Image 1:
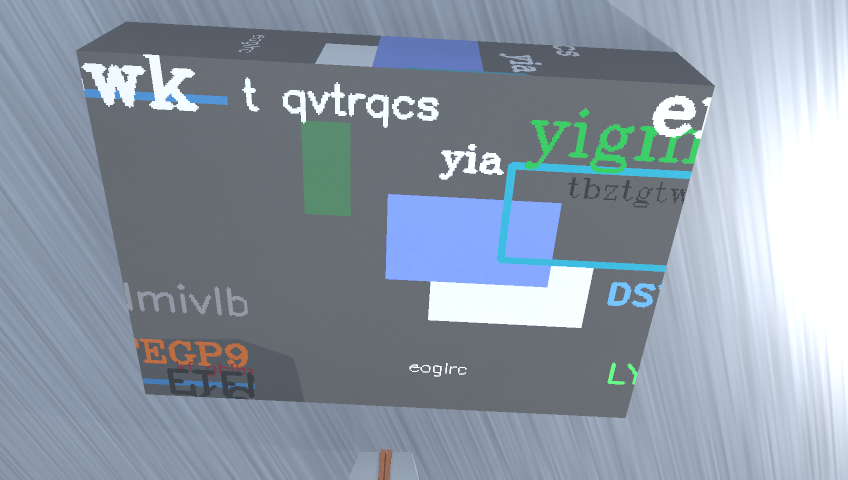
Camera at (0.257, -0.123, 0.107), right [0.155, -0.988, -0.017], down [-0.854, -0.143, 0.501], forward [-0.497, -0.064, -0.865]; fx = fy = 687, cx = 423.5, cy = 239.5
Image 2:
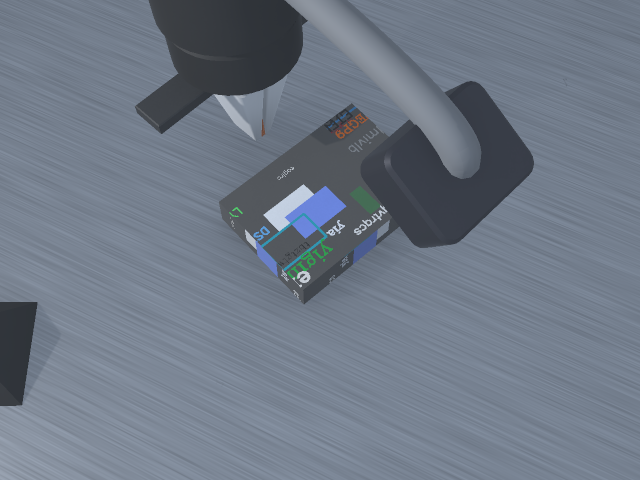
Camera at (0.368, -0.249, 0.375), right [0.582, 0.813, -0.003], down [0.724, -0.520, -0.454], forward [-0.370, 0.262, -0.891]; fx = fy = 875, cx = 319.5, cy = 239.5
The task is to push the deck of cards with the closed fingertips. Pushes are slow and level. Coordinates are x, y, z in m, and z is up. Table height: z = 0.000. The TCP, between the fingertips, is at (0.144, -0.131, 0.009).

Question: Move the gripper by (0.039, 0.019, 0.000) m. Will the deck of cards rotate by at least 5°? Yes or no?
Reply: Yes
